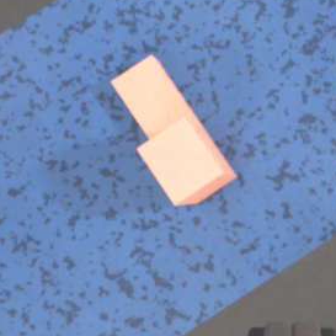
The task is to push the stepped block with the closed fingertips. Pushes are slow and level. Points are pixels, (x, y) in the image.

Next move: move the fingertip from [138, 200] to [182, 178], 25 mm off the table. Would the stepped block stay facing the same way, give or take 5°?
No
